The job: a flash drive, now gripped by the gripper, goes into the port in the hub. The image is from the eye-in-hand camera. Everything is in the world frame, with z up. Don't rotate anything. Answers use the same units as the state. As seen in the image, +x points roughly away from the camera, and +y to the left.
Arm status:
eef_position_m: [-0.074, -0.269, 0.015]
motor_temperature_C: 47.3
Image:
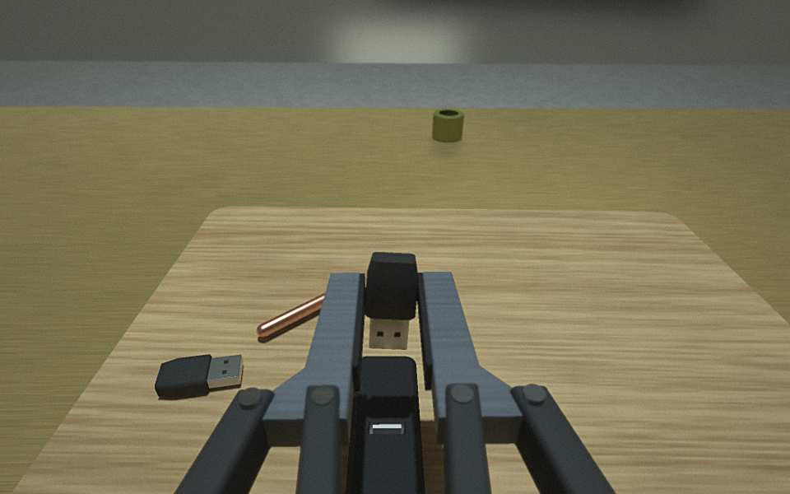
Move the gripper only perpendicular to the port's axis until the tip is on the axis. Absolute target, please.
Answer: [-0.083, -0.269, 0.015]
